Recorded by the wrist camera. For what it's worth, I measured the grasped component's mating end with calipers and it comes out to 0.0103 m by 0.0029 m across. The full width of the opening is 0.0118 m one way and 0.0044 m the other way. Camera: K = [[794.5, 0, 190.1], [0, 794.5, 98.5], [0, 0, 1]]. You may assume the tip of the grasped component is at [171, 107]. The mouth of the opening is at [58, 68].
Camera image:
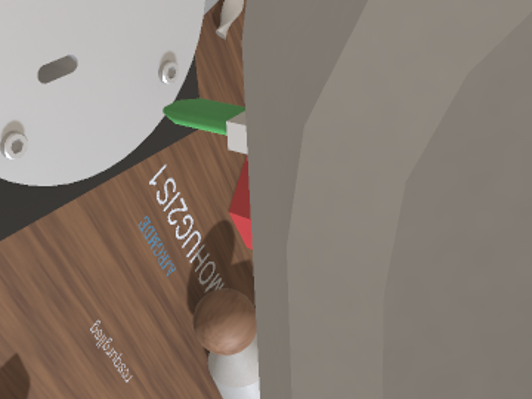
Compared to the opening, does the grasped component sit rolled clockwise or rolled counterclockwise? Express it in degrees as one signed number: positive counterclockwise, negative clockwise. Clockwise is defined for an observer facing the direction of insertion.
-3
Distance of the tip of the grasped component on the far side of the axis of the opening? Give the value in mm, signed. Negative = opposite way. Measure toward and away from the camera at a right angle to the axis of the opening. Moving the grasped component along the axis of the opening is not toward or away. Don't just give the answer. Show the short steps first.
Tip at [171, 107], opening at [58, 68]
Gap along the axis ≈ 30.0 mm
Pushed straight in, it lands at [78, 83]
Its miss has a component of 23.4 px farther from the camera
Scale that way ≈ 3.3 px/mm
Offset = 23.4 / 3.3 = 7.1 mm
So: 7.1
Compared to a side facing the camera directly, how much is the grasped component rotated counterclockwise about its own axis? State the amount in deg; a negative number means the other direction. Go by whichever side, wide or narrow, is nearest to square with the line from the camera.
26
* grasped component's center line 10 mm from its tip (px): [209, 115]
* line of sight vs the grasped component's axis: 51°
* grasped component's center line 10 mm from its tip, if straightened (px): [207, 116]
